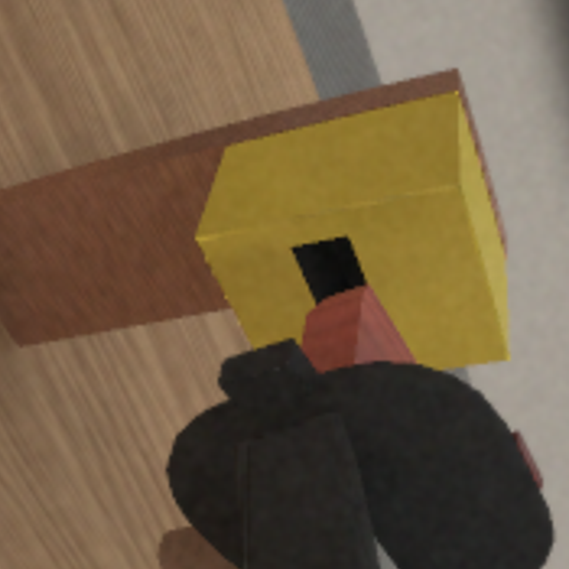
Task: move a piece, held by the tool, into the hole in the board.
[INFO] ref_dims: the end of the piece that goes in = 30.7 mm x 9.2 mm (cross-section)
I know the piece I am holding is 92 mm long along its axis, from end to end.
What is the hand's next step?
Twist the piece 9° clockwise, as seen from its tail end. Move the piece 0.0070 m to the left and 0.0180 m further from the camera. Then push it straight in.

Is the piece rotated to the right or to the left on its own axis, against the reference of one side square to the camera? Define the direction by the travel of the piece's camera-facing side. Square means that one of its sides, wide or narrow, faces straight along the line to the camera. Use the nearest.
Left
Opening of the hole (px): (346,306)
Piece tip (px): (381,344)
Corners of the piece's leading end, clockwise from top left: (326,297), (369,283), (432,387), (392,397)
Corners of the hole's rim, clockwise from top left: (290,247), (348,235), (397,360), (344,368)
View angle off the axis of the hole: 43°
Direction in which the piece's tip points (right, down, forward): [0.23, -0.70, 0.67]
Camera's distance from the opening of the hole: 18.2 cm
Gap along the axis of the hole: 0.0273 m
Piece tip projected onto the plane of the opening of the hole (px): (391,238)
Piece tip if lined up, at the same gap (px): (330,411)
